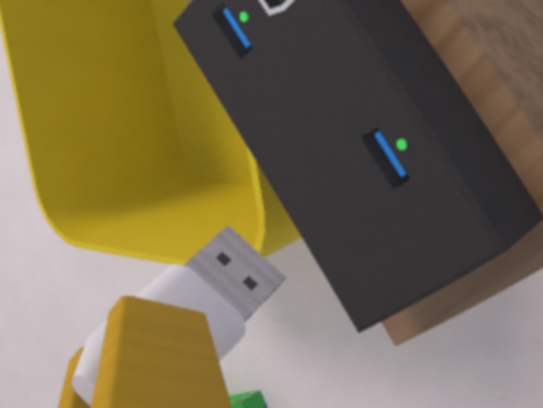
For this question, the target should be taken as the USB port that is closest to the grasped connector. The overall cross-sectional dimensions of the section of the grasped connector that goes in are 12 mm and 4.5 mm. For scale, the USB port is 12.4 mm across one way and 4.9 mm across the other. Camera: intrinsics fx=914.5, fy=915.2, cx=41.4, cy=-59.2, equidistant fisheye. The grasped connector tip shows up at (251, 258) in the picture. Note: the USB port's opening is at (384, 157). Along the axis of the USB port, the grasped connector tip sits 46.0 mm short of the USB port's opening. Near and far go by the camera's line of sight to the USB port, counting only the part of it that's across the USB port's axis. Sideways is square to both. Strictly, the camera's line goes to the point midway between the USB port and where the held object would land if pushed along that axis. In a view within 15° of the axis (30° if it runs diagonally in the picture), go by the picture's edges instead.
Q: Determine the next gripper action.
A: Swing the grasped connector's back end 13.2 degrees toward the top of the picture and 2.0 degrees further from the camera, pivoting on its tip. Roll it 11.0 degrees clockwise, as seen from its back end. Move the grasped connector 0.44 cm toward the top of the picture and 0.59 cm further from the camera. Then guide it straight in.
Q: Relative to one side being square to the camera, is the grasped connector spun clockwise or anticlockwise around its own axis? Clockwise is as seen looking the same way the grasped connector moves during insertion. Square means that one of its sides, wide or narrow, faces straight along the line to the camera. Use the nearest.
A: Anticlockwise
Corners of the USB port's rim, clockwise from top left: (359, 136), (375, 124), (410, 178), (393, 190)
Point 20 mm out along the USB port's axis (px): (320, 191)
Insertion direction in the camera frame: [0.81, -0.13, 0.57]
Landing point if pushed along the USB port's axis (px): (417, 166)
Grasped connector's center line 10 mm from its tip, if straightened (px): (204, 282)
